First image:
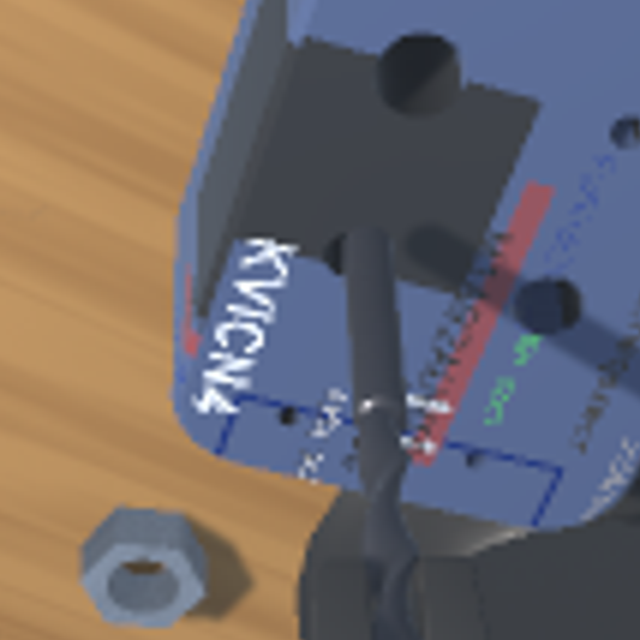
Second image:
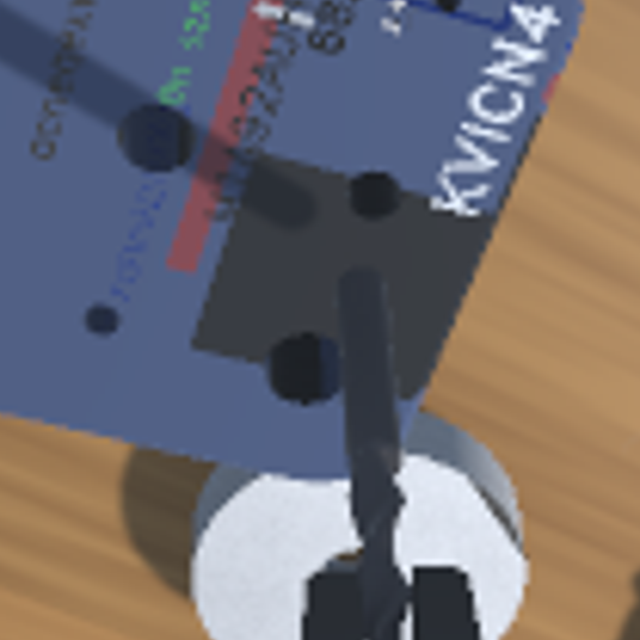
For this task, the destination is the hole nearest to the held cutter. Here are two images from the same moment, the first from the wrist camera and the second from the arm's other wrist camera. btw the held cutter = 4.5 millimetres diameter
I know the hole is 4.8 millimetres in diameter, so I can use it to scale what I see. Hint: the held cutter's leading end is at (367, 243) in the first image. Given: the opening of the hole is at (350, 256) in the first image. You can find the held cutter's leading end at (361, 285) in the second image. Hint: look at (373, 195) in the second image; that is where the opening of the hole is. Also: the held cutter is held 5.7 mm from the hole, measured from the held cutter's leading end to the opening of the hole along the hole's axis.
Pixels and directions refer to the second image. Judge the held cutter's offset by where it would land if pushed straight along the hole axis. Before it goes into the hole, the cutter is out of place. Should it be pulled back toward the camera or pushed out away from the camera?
Pulled back

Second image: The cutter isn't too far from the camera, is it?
Yes, it is.

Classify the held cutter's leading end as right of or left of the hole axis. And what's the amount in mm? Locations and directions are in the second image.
left, 1.7 mm

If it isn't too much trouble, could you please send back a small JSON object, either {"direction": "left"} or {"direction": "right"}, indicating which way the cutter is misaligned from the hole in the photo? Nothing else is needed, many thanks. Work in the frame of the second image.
{"direction": "left"}

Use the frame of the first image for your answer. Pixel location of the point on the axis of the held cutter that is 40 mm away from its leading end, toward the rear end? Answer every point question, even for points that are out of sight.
(390, 547)

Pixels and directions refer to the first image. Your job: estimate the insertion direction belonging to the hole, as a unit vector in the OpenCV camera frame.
[-0.05, -0.72, 0.69]

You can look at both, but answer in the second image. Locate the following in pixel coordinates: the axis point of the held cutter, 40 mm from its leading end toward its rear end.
(384, 590)

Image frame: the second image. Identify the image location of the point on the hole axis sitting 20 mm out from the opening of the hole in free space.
(385, 330)

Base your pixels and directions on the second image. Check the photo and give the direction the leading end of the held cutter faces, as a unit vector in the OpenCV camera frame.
[-0.05, -0.71, 0.71]

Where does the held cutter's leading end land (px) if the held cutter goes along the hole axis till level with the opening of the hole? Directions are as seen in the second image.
(358, 248)

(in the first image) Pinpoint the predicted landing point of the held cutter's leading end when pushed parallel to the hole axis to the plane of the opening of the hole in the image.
(365, 206)
